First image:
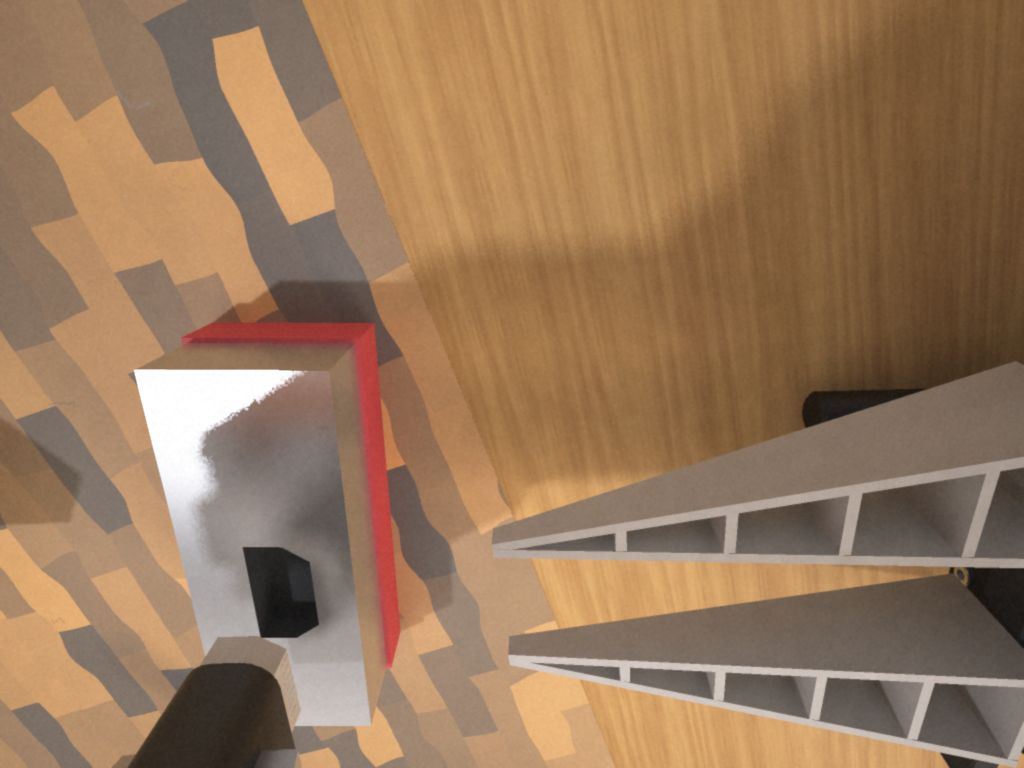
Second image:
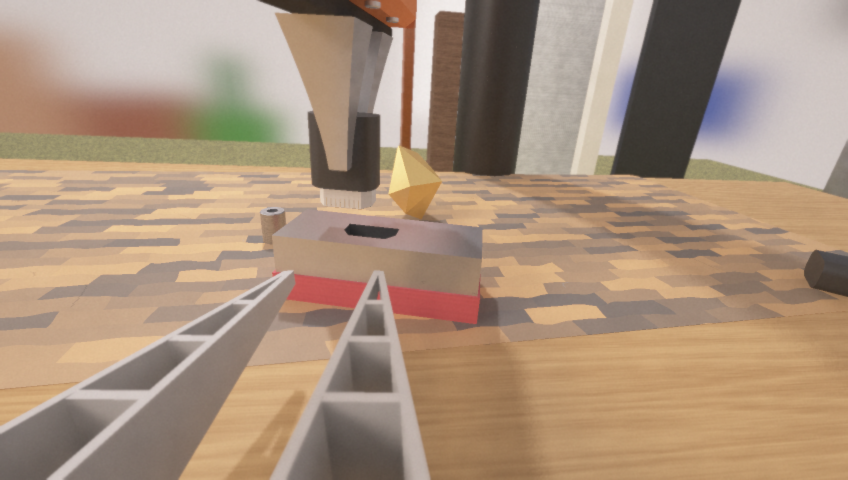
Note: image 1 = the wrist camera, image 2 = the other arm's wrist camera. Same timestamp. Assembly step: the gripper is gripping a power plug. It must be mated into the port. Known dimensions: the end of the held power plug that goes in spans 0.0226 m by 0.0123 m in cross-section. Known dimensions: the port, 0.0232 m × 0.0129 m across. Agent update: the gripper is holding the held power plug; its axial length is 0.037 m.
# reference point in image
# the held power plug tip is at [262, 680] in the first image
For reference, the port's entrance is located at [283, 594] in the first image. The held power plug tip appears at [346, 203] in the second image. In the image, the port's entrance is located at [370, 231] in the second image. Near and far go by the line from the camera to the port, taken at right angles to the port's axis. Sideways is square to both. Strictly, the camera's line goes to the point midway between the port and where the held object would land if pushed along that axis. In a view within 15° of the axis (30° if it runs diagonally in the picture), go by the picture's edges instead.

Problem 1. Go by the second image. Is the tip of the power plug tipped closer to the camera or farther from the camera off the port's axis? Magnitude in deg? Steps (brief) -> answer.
Tip at [346, 203]
10 mm back along its center line: [346, 181]
If it were straight, that would be at [346, 181]
The difference has a component of 0.0 px farther from the camera
At about 0.63 px/mm, that's 0.0 / 0.63 = 0.0 mm
Its back end leans asin(0.0 / 10) = 0° that way
Answer: 0 degrees
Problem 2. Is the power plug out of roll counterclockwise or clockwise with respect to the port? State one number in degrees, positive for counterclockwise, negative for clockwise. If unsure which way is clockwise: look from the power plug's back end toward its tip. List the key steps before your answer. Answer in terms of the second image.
Across its tip, its midline runs from [321, 201] to [372, 205]
Matched to the port, that would run from [321, 201] to [372, 206]
So it's rolled about 2° counterclockwise
Answer: 2
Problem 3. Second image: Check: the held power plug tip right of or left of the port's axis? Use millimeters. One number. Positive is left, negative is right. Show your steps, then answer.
Tip at [346, 203], port at [370, 231]
Gap along the axis ≈ 11.5 mm
Pushed straight in, it lands at [347, 228]
Its miss has a component of 23.1 px left
Scale that way ≈ 2.3 px/mm
Offset = 23.1 / 2.3 = 10.0 mm
Answer: 10.0
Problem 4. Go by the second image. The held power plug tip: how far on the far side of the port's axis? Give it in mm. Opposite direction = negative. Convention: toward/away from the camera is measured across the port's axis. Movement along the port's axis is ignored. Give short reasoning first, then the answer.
The second image: tip at [346, 203], port at [370, 231]
The first image: tip at [262, 680], port at [283, 594]
Let g be the gap along the axis, d the offset away from the second image's camera, and s the offset to the right in the second image
s ≈ -10.0 mm
In the second image it looks 12.1 mm out along the axis: 0.92 g + 0.39 d + 0.01 s = 12.1
In the first image it looks 4.6 mm across the axis (right is positive): -0.67 d - 0.74 s = 4.6
Solving: g = 11.5 mm, d = 4.2 mm
Answer: 4.2
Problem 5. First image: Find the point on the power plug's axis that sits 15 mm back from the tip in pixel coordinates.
[225, 755]
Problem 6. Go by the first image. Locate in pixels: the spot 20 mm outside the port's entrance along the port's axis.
[238, 675]
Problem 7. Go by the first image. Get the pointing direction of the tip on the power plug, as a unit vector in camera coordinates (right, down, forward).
[-0.01, -0.35, 0.94]
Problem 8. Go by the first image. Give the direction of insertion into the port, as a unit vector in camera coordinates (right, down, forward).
[-0.01, -0.35, 0.94]
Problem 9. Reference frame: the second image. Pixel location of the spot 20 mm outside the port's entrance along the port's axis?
[370, 187]
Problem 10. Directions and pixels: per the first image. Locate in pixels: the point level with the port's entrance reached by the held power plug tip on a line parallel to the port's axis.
[285, 635]
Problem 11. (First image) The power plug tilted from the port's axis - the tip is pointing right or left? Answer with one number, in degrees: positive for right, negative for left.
0
